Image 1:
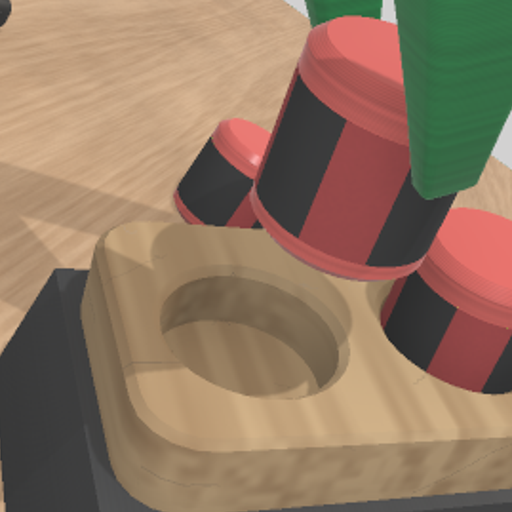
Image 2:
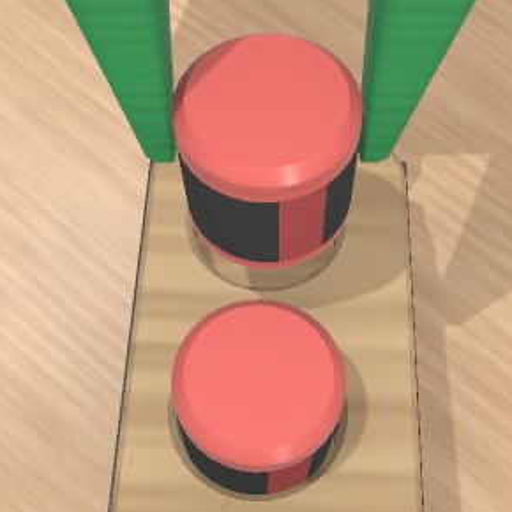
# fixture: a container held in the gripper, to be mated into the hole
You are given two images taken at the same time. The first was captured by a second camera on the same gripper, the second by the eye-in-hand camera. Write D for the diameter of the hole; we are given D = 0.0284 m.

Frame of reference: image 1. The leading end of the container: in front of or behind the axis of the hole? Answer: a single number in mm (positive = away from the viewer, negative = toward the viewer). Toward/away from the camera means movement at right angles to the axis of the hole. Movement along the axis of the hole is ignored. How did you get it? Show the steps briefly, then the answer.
Image 1: leading end at (335, 230), hole at (254, 326)
Image 2: leading end at (269, 202), hole at (265, 218)
Let g be the gap along the axis, d the offset away from image 1's camera, and s the offset to the right in image 1
s ≈ 6.2 mm
In image 1 it looks 17.3 mm out along the axis: 0.8 g + 0.6 d - 0.02 s = 17.3
In image 2 it looks 0.5 mm across the axis (right is positive): 0.86 d - 0.51 s = 0.5
Solving: g = 18.6 mm, d = 4.3 mm
Answer: 4.3

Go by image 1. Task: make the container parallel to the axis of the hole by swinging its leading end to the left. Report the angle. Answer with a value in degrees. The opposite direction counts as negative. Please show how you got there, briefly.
Leading end at (335, 230)
20 mm back along its center line: (384, 116)
If it were straight, that would be at (381, 113)
The difference has a component of 4.2 px to the right
At about 7.26 px/mm, that's 4.2 / 7.26 = 0.6 mm
Its tail end leans asin(0.6 / 20) = 2° that way, so its leading end points to the left
Answer: -2

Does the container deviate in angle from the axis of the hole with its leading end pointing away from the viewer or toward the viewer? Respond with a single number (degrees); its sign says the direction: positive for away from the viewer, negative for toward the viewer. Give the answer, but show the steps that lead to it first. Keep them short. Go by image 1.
Leading end at (335, 230)
20 mm back along its center line: (384, 116)
If it were straight, that would be at (381, 113)
The difference has a component of 1.2 px toward the viewer
At about 2.76 px/mm, that's 1.2 / 2.76 = 0.4 mm
Its tail end leans asin(0.4 / 20) = 1° that way, so its leading end points away from the viewer
Answer: 1
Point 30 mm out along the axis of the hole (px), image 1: (314, 162)
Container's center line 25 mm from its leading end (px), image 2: (266, 114)
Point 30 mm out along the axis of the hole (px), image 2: (268, 127)
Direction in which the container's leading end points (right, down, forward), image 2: [0.03, 0.46, 0.89]
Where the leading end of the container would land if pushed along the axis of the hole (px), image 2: (267, 253)
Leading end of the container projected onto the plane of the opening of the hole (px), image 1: (297, 325)
